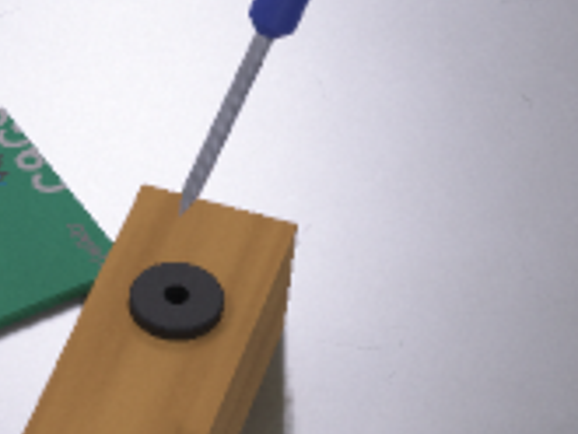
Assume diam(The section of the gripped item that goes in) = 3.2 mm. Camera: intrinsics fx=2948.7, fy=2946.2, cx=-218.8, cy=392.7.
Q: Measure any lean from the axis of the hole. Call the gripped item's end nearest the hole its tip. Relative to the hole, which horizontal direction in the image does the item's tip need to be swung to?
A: Right

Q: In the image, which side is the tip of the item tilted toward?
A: Left

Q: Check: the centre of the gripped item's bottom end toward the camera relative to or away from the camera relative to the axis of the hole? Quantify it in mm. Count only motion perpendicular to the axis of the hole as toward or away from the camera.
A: Toward, 1 mm

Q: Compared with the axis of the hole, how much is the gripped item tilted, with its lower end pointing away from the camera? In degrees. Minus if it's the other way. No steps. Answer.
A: -26

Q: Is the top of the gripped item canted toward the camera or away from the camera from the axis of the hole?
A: Away

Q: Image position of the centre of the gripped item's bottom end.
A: (180, 214)

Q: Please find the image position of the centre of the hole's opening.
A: (176, 294)

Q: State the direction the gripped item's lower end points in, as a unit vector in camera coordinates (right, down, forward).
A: [-0.35, 0.84, 0.42]

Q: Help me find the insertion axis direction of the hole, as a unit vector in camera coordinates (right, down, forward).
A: [0.04, 0.65, 0.76]

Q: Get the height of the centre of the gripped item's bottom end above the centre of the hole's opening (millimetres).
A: 20 mm

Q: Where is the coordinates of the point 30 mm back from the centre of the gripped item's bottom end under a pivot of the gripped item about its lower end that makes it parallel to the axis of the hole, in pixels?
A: (192, 79)

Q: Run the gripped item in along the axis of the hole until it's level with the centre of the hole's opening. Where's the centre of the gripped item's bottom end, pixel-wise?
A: (173, 299)
